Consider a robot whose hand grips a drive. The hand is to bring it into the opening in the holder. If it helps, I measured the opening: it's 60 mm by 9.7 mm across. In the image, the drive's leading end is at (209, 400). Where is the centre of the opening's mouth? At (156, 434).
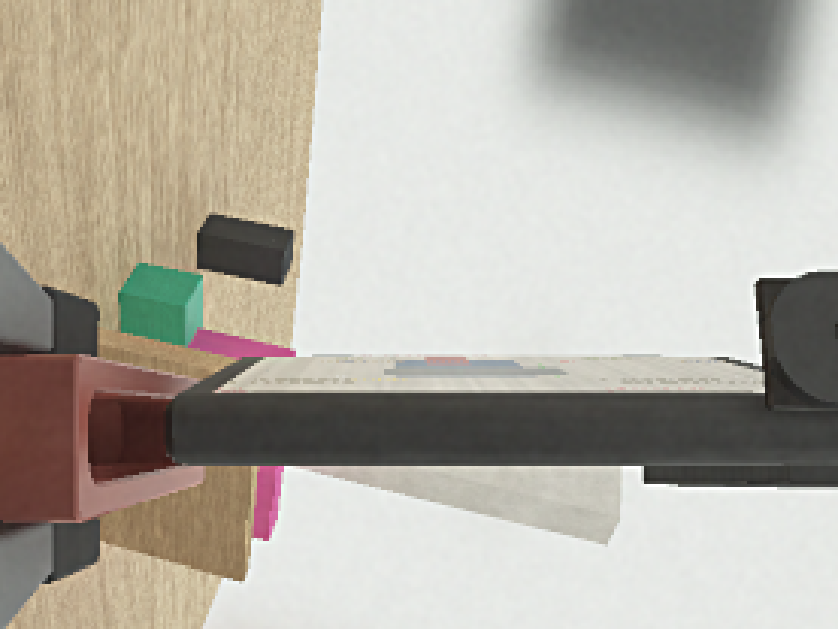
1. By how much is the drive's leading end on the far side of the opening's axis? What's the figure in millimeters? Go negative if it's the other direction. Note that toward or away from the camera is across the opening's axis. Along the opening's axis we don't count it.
+9
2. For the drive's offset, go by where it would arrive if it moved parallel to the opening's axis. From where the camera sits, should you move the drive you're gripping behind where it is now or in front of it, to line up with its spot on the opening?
In front
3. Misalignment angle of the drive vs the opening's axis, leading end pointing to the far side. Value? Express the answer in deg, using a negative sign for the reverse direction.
0.0
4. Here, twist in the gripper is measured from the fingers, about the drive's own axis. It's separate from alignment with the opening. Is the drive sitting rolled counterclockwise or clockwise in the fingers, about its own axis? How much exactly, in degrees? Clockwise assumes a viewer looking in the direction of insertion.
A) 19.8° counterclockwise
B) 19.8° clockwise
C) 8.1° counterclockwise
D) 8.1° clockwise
A
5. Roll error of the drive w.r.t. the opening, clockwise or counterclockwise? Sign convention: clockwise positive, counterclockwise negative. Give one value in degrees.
-8.2
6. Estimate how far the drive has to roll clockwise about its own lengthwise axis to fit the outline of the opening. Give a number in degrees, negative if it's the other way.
+8.2
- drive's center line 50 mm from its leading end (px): (571, 400)
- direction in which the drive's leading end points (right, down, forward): [-0.98, 0.00, 0.20]
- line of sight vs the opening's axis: 76.7°
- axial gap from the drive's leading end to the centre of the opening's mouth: 5 mm
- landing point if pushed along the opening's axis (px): (172, 401)
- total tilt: 0.0°
